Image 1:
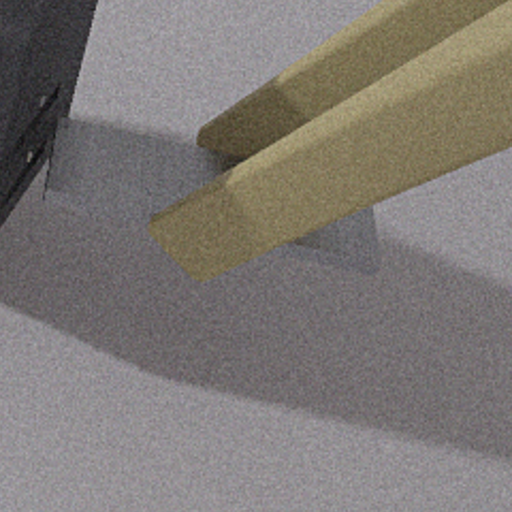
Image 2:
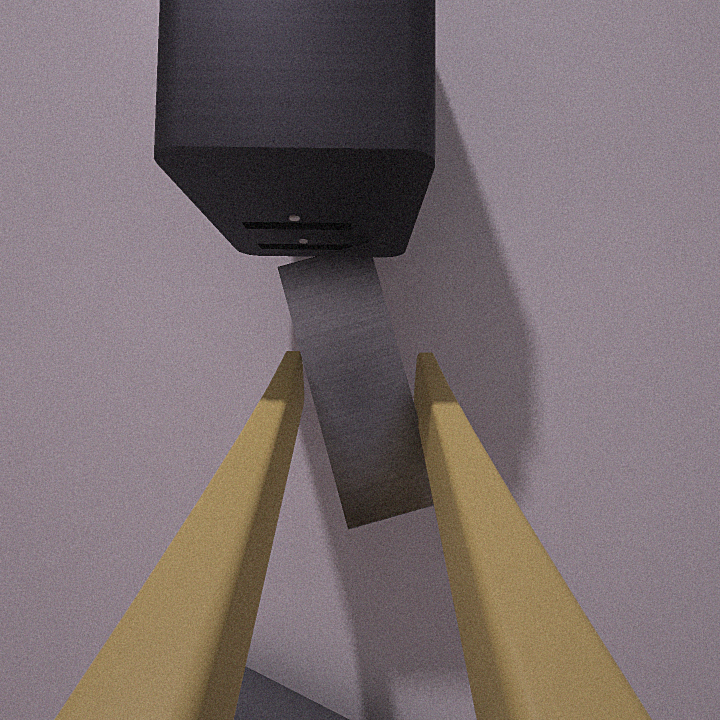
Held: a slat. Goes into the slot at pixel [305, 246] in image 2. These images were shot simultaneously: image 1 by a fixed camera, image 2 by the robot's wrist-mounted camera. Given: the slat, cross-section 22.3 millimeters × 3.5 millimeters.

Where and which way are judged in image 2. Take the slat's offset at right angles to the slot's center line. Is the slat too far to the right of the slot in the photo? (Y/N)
Y
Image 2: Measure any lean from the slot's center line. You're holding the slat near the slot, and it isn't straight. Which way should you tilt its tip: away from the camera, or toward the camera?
toward
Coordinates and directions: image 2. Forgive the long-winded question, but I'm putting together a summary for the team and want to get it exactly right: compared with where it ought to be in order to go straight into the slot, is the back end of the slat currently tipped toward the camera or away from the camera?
Toward
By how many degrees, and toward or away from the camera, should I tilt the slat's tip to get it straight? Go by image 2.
2 degrees, toward the camera.
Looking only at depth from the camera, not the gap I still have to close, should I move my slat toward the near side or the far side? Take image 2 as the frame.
Toward the far side.
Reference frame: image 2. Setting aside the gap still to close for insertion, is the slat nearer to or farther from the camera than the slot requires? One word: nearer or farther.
nearer
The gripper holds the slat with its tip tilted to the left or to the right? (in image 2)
The tip is tilted to the left.
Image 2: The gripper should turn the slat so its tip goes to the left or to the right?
So the tip goes to the right.
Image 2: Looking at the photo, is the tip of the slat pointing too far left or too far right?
It's pointing too far left.
